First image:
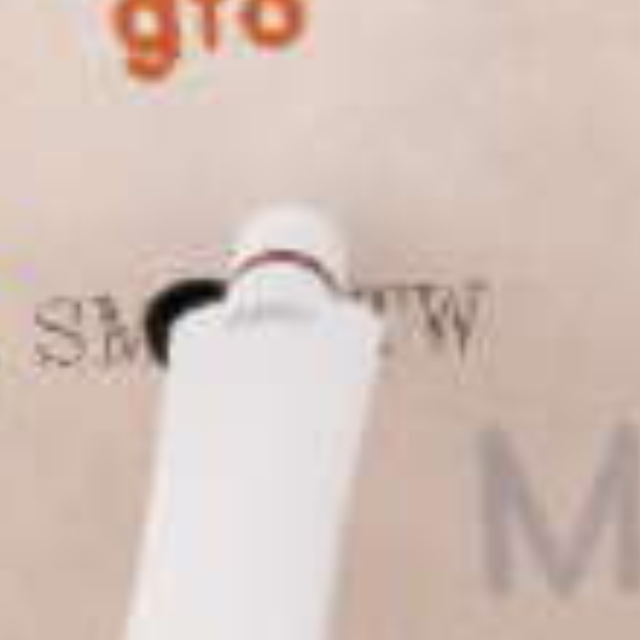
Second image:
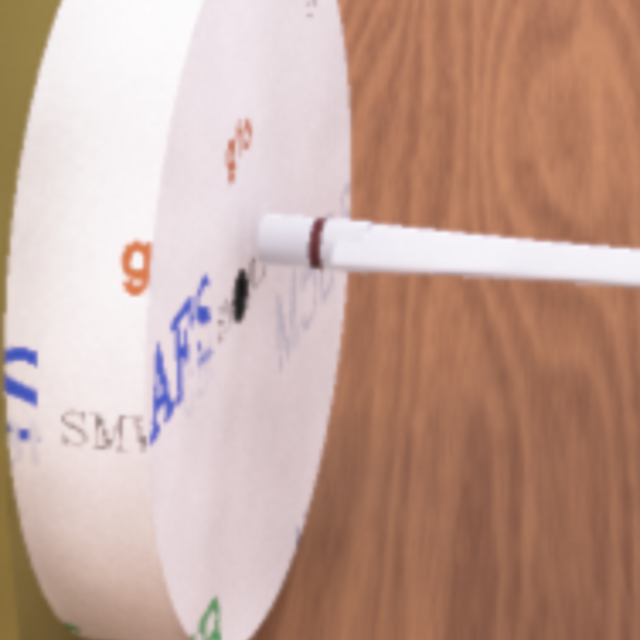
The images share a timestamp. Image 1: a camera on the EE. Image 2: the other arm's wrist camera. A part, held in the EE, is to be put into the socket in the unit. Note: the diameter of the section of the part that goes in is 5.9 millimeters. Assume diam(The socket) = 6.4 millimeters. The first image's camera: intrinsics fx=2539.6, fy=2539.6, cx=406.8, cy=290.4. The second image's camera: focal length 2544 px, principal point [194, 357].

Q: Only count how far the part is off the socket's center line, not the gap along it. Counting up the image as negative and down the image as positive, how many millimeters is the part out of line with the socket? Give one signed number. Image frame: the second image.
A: -6.7 mm
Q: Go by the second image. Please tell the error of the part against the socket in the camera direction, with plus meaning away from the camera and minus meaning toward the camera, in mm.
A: +2.7 mm
